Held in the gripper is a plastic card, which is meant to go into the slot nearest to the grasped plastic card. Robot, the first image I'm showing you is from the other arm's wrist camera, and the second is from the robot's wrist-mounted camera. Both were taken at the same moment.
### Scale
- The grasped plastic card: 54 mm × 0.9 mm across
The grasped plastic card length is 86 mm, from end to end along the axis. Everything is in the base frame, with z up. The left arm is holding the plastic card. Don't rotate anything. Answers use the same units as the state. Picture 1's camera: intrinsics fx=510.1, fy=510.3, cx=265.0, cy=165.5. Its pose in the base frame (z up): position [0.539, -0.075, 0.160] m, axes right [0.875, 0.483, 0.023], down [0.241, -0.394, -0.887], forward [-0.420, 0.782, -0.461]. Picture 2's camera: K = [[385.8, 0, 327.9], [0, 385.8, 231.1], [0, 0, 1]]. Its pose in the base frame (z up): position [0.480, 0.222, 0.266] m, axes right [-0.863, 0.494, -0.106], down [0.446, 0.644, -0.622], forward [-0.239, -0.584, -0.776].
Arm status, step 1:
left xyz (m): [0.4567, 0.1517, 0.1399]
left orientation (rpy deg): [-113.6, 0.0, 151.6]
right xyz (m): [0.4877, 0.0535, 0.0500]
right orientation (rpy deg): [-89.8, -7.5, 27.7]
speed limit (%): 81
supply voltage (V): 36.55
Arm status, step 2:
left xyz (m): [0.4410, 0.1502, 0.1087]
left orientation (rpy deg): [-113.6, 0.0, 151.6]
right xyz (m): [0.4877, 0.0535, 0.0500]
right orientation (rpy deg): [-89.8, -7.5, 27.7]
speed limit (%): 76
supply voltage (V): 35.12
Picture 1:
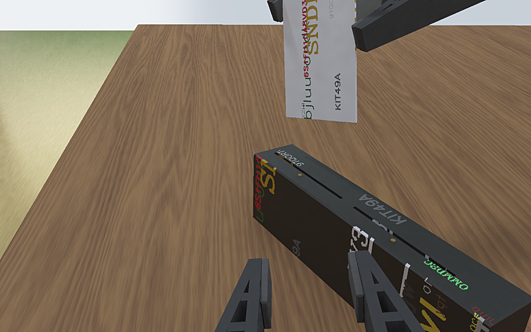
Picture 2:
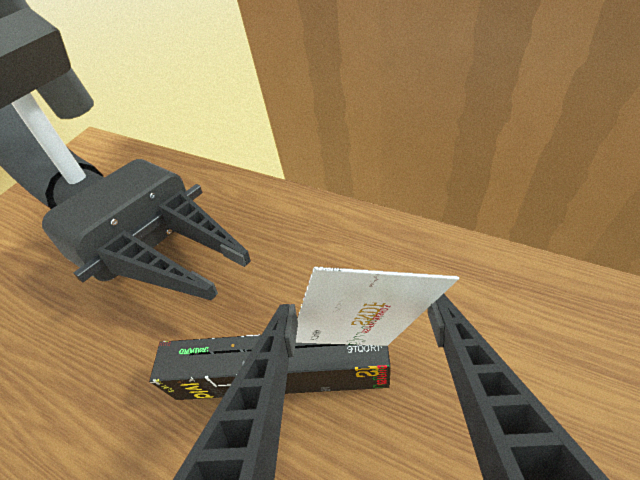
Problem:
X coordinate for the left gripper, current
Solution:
0.4410 m
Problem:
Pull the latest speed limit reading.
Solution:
76%
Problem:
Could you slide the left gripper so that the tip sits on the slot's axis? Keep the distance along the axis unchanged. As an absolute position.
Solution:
[0.4409, 0.1391, 0.1087]
